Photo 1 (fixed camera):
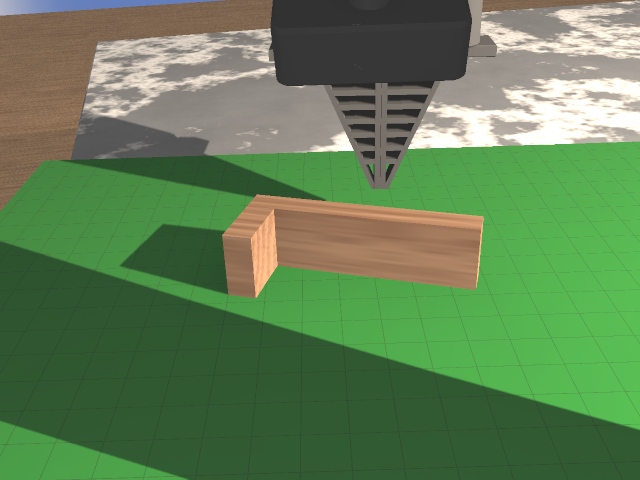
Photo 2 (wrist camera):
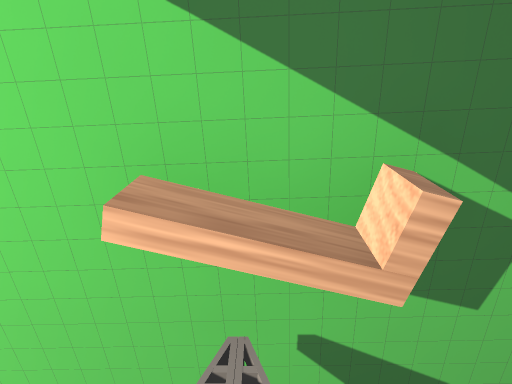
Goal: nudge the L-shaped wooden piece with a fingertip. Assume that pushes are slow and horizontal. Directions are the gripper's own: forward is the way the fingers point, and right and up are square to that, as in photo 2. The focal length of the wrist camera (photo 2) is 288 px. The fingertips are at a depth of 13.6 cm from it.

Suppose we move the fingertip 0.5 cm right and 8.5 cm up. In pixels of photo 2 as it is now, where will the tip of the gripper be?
(246, 173)

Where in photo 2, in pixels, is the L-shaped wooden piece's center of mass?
(291, 232)

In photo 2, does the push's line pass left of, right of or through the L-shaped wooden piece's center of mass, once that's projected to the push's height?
Left of it

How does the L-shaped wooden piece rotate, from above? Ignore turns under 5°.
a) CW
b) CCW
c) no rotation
a

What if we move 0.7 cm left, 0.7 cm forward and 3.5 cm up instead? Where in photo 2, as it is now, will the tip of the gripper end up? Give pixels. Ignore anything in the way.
(223, 273)

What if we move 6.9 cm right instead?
(384, 347)
